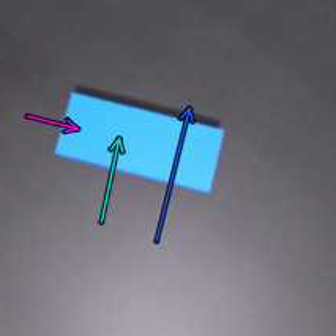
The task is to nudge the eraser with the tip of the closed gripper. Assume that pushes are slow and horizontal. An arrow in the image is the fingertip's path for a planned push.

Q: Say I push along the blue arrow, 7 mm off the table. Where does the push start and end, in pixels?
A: From (156, 241) to (189, 108)

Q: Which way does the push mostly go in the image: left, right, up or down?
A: up

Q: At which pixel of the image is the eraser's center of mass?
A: (140, 143)

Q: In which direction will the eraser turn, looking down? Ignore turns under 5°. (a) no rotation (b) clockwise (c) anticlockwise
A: c
